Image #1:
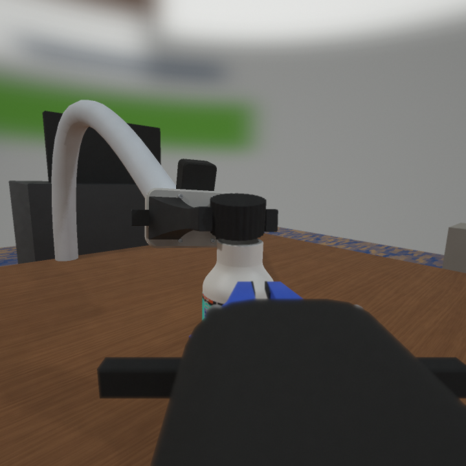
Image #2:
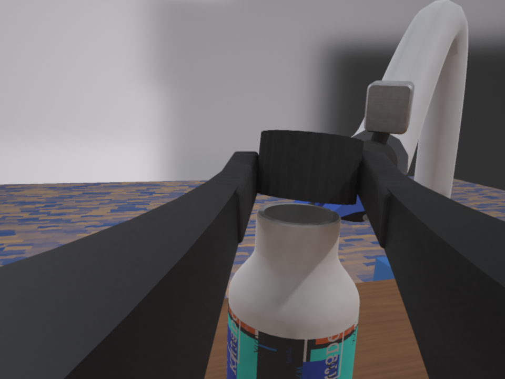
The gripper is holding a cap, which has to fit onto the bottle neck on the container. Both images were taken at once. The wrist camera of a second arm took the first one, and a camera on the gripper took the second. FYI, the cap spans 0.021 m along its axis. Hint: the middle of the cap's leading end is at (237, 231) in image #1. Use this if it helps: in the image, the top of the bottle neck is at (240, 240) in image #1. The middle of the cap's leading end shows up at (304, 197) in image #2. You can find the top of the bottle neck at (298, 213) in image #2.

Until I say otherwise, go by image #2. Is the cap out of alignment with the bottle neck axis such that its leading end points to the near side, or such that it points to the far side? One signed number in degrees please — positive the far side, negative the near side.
-9
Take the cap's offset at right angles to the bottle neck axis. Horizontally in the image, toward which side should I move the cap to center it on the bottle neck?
The left.
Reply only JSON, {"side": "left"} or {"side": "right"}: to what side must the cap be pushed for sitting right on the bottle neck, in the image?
{"side": "left"}
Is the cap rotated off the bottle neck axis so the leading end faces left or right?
Left
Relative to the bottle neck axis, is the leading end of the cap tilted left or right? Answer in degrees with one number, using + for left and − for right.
3
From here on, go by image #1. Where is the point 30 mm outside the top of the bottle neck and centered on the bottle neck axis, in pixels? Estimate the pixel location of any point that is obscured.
(241, 194)
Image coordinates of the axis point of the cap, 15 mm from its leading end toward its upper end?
(237, 208)
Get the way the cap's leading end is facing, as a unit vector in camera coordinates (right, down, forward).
[-0.02, 0.94, 0.34]
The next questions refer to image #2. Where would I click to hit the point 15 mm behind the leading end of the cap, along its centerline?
(309, 154)
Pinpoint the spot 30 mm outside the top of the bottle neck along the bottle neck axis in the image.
(303, 128)
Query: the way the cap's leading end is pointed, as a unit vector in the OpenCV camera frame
[-0.11, 0.99, 0.06]
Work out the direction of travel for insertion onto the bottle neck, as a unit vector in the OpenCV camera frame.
[-0.04, 0.98, 0.21]
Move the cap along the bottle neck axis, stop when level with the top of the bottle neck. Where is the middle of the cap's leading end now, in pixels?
(303, 214)
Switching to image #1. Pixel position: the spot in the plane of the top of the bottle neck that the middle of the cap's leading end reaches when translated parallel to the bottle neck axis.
(236, 240)
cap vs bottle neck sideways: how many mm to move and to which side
2.1 mm, right
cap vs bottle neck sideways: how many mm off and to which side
2.1 mm, left
